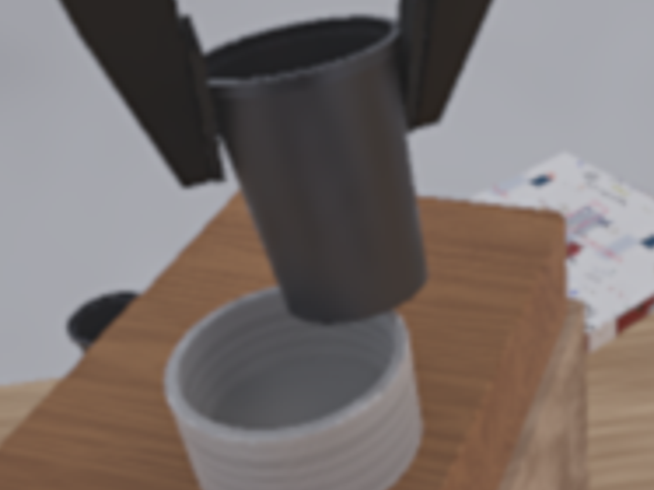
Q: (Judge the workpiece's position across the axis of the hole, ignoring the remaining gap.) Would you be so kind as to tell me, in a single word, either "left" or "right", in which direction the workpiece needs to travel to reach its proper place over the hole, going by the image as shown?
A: left
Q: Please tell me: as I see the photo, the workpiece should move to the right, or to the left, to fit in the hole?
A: To the left
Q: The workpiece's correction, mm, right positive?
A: -12.5 mm
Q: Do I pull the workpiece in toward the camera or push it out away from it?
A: Pull it in toward the camera, 8.7 mm.
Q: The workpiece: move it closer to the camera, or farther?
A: Closer
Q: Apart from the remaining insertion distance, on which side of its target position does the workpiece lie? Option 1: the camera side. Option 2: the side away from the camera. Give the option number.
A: 2
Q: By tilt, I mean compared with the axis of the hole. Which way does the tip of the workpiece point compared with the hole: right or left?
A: Right
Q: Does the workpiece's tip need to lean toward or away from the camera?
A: It needs to lean away from the camera.
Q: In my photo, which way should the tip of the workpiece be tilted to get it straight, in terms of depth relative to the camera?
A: Away from the camera
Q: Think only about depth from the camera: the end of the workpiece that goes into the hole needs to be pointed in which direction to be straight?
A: Away from the camera
